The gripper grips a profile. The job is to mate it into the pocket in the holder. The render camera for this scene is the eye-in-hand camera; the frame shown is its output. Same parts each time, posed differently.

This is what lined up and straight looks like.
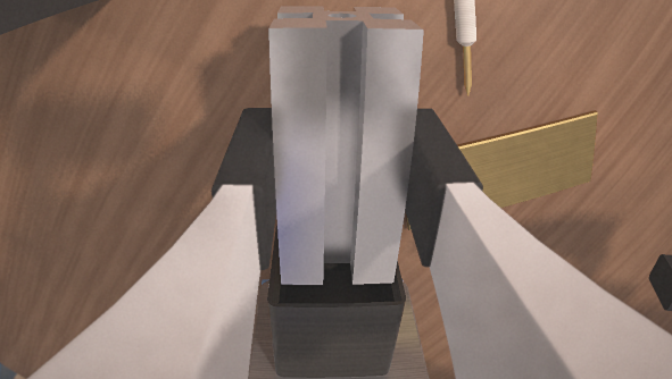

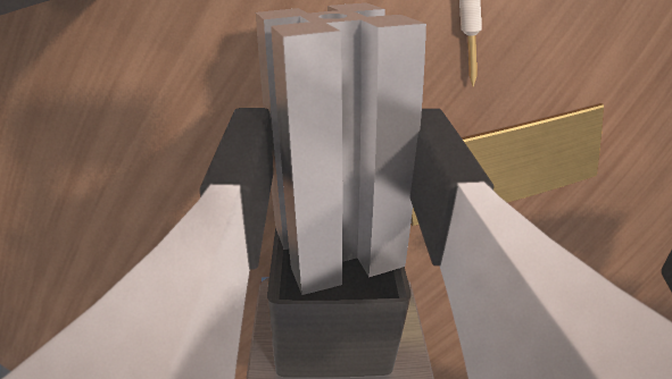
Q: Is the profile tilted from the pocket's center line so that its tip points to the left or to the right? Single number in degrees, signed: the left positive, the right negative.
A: -2.0
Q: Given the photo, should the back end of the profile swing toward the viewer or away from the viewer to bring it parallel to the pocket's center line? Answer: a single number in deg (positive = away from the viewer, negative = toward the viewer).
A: 1.2
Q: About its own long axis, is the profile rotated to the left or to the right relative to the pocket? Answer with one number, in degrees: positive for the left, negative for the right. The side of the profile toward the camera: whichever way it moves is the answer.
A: -17.5
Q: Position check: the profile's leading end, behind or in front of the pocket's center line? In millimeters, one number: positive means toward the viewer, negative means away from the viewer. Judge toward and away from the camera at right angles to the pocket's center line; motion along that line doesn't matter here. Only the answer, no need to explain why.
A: -3
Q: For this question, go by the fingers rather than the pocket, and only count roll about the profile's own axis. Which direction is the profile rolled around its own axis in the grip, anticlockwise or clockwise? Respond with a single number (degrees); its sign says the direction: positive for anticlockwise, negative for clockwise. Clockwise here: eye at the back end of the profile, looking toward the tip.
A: 17.5
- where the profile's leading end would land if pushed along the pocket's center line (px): (336, 249)
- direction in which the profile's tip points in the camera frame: [0.04, 0.92, 0.40]
